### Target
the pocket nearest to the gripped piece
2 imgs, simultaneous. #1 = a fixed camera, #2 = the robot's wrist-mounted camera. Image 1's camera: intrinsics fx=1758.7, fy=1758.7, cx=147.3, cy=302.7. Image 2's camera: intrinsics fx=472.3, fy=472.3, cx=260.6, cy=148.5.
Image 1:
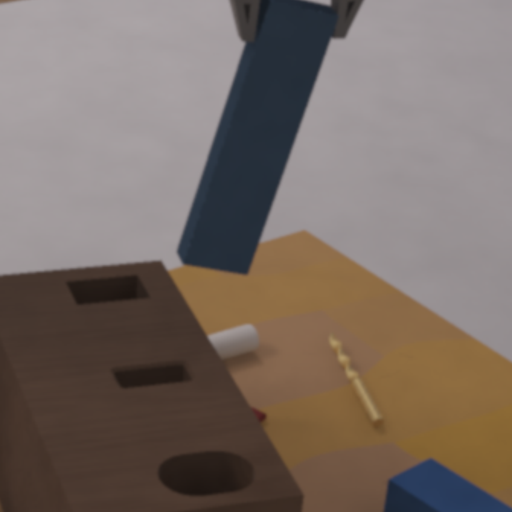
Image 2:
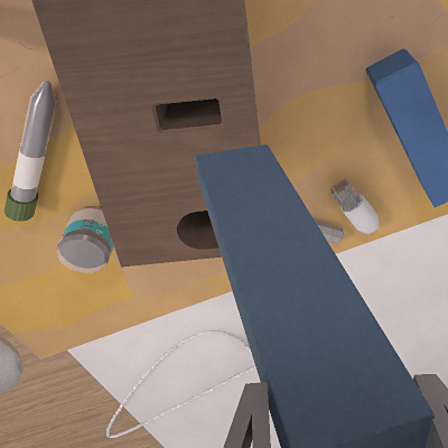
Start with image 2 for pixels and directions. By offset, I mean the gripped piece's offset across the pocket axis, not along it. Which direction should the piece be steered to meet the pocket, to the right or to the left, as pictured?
It should be steered to the left.
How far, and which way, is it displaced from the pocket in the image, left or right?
17 mm right
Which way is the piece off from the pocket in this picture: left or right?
right
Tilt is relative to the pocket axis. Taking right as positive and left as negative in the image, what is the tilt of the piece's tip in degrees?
-13°
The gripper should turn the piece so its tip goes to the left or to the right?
So the tip goes to the right.
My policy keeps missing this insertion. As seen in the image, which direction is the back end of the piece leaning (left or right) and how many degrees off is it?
Right, 13 degrees
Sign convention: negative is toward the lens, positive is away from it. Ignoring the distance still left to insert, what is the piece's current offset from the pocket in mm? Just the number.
-6
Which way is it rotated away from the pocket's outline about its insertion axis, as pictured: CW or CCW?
CW
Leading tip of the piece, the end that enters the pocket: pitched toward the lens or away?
Away
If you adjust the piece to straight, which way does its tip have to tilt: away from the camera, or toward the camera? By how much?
Toward the camera, 3 degrees
